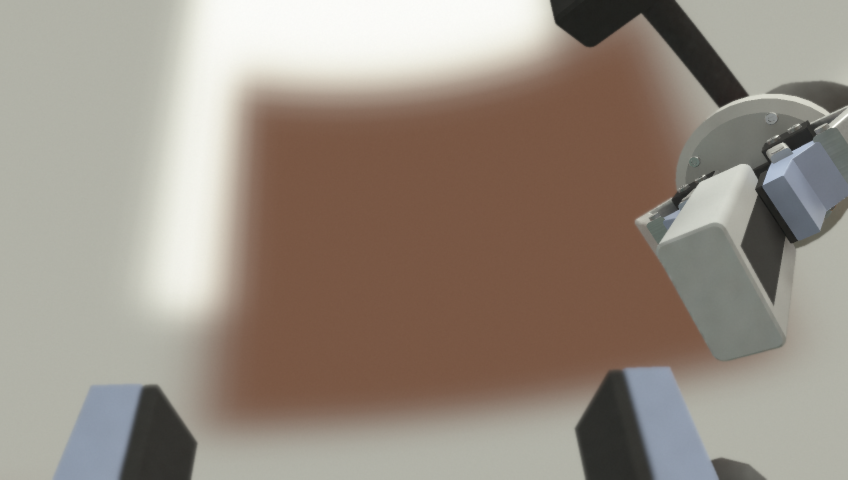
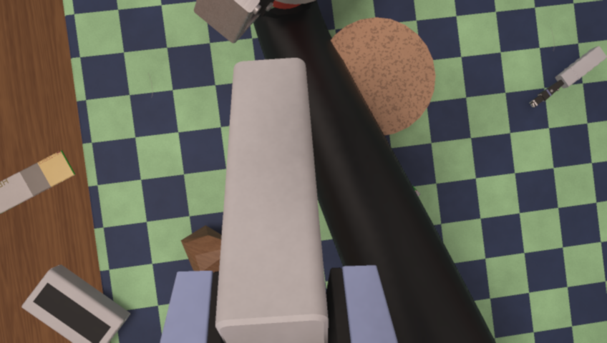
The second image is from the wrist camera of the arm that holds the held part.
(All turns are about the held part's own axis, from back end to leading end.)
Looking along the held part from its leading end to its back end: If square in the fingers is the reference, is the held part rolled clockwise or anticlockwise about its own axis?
Clockwise
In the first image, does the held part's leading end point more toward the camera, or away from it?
Toward
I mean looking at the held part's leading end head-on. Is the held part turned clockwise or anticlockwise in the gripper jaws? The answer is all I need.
Clockwise
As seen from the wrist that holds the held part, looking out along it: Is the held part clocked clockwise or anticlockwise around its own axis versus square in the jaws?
Anticlockwise
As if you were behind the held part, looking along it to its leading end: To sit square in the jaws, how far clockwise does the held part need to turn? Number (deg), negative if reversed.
4
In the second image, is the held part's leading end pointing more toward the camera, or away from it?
Away
